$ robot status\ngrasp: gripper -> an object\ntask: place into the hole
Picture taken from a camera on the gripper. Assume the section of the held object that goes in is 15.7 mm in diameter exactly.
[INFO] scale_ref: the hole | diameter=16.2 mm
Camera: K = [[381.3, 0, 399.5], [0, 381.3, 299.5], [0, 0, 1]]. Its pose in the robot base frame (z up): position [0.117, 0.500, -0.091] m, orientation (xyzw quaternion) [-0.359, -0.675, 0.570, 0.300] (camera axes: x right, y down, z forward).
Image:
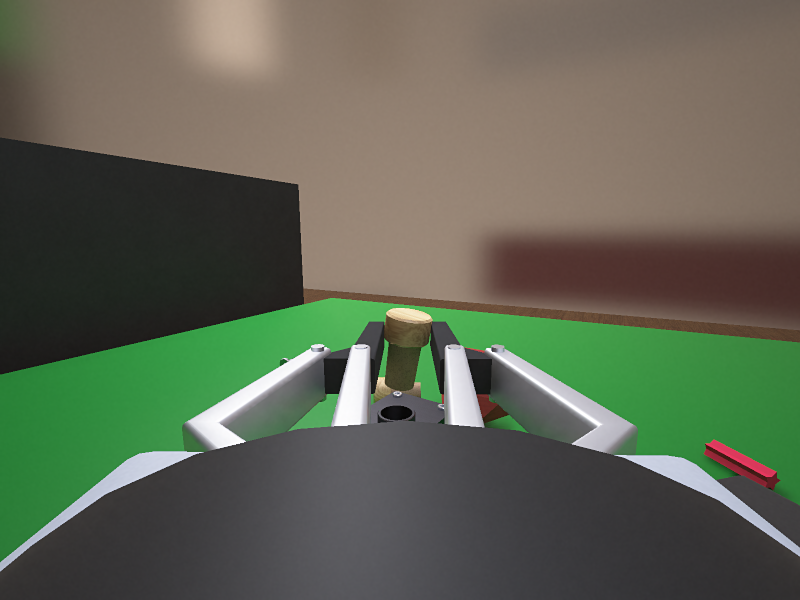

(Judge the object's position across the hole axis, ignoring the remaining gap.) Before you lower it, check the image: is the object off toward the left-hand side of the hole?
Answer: No
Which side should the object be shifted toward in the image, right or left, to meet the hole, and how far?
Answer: Left, 1.4 mm
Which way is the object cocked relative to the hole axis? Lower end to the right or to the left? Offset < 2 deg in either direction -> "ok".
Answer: Left
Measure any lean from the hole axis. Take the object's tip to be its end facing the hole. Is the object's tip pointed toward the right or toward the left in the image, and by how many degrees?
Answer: Toward the left, 8°
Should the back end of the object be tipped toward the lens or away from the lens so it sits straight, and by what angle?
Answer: Away from the lens, 4°
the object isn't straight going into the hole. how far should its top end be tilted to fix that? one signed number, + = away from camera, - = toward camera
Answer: +4°
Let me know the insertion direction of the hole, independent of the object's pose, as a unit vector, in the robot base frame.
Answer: [0.00, 0.00, -1.00]
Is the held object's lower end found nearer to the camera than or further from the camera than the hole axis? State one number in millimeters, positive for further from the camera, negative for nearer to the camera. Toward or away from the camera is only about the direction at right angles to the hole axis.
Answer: -2.4
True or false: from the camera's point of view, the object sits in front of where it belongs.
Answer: True
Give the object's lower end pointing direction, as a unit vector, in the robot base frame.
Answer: [0.03, -0.15, -0.99]
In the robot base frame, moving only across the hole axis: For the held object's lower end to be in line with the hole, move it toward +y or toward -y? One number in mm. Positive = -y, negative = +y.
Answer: 2.5
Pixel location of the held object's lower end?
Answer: (399, 383)
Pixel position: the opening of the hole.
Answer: (396, 412)
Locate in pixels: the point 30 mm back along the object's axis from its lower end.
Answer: (407, 326)
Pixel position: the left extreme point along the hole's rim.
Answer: (380, 412)
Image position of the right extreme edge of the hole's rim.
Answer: (412, 412)
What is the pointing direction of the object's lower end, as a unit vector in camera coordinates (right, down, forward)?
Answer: [-0.14, 0.96, 0.23]
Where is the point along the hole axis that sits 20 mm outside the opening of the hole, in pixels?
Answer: (396, 374)
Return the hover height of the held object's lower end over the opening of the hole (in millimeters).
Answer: 16.3 mm
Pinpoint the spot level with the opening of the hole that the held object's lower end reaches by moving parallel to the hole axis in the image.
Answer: (399, 414)
